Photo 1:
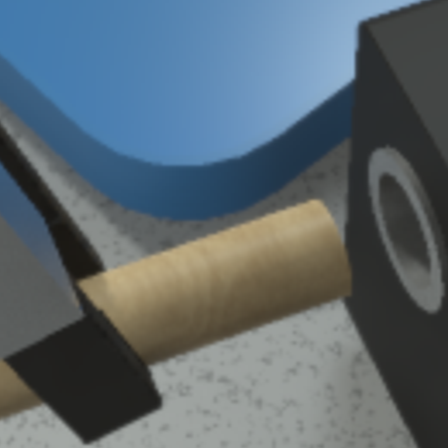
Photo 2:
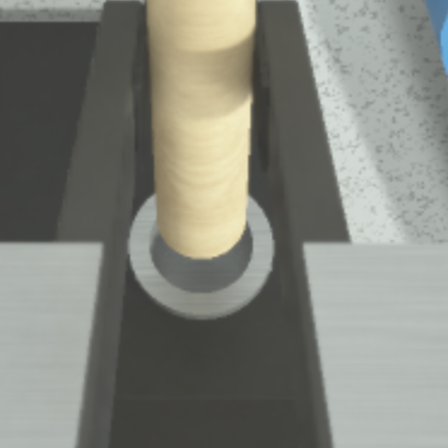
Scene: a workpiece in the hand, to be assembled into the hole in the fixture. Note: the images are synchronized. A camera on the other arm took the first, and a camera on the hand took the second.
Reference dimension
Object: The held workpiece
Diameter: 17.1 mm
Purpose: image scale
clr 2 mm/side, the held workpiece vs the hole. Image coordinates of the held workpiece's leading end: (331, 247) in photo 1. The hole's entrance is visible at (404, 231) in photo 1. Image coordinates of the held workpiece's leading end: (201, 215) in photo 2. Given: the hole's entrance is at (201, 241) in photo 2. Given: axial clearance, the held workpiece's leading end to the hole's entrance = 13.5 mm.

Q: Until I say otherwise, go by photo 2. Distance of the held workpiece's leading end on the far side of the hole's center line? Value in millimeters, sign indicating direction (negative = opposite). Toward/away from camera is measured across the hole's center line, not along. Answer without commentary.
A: -3.0

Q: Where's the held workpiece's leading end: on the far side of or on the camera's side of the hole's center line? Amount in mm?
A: 3.0 mm to the camera's side

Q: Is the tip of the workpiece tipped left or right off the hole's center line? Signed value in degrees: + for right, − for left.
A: -0.2
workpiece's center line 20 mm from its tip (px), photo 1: (220, 286)
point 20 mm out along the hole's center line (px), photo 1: (295, 270)
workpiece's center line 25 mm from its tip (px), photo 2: (201, 129)
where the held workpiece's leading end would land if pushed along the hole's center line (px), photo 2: (201, 256)
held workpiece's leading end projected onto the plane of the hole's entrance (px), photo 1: (405, 221)
